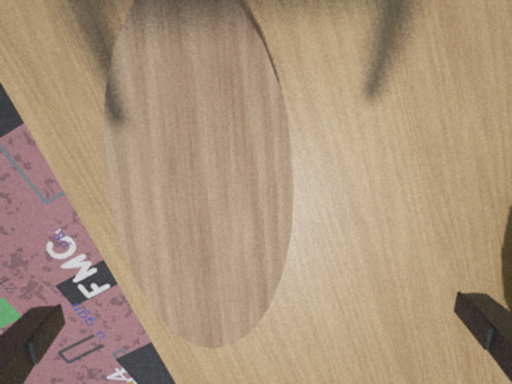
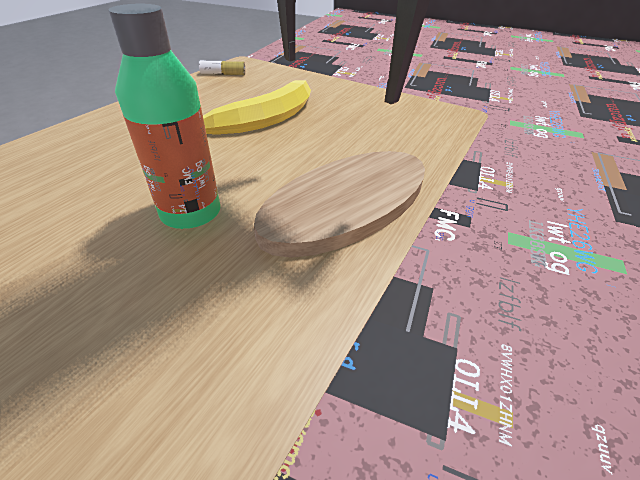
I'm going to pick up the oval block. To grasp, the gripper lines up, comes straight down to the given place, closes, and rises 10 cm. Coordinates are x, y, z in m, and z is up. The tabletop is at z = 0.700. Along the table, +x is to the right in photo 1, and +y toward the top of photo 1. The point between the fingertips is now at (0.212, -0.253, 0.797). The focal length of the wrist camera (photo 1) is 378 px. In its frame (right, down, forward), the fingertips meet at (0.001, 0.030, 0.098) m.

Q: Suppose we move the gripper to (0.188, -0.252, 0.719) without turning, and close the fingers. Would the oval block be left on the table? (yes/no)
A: yes
